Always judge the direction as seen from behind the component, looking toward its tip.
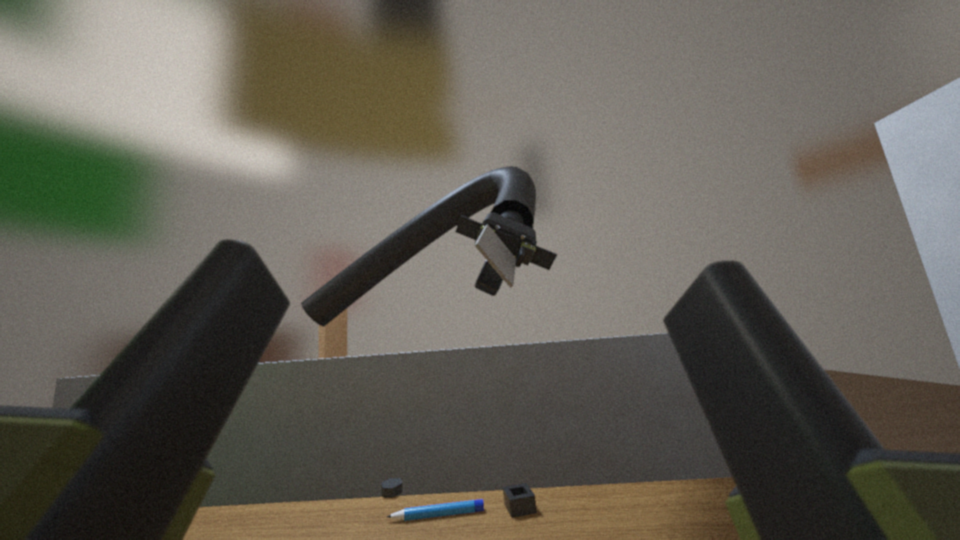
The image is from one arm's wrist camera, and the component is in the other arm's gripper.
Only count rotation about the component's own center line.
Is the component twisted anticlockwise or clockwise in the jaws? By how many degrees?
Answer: 29 degrees anticlockwise

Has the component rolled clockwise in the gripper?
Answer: No
